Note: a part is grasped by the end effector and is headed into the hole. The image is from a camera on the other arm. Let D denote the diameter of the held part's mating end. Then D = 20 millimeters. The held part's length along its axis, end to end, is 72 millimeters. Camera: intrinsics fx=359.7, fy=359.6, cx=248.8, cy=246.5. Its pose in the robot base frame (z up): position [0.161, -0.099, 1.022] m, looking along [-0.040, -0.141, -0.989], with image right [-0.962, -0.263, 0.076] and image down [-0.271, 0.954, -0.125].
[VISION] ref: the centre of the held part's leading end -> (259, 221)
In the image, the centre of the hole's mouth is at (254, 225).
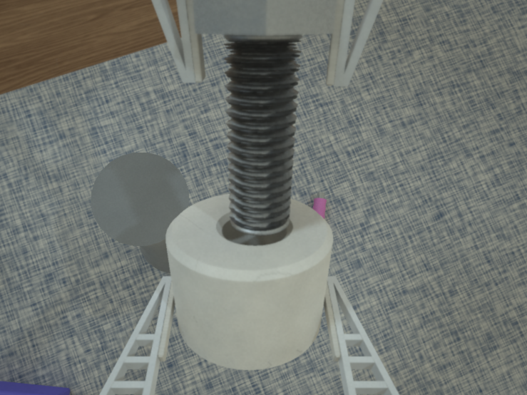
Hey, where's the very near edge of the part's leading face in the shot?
(259, 235)
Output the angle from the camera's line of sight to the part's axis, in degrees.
61
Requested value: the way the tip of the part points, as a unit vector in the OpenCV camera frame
[0.00, 0.84, 0.54]
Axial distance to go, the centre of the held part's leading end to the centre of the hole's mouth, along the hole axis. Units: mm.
0.9 mm
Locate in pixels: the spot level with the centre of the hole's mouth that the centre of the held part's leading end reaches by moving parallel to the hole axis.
(259, 223)
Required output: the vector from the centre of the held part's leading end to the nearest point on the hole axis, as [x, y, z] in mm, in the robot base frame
[1.5, 1.0, 0.6]
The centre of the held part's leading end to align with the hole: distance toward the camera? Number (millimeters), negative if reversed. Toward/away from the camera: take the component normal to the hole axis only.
+1.0
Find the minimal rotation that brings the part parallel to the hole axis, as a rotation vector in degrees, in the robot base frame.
[0, 0, 0]
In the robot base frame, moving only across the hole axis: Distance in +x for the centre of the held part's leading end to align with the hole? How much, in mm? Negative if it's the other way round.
+1.5
